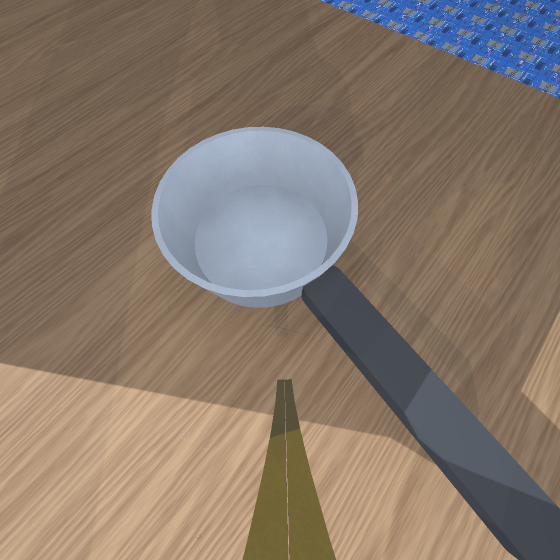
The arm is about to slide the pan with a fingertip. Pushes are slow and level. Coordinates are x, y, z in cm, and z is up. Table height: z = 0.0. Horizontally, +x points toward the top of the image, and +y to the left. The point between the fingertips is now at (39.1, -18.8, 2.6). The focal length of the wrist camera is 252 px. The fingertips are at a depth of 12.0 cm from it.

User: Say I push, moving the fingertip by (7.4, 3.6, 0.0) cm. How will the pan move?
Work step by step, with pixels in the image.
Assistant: The push goes from (284, 390) to (222, 253).
In the image, it goes mostly up.
The center of mass is at (270, 240). Projected to the push's height, it's at (270, 232).
The push's line passes left of the center of mass.
Pushing up, left of the center of mass, turns it clockwise.
Answer: It slides, and turns clockwise by about 30° (seen from above).
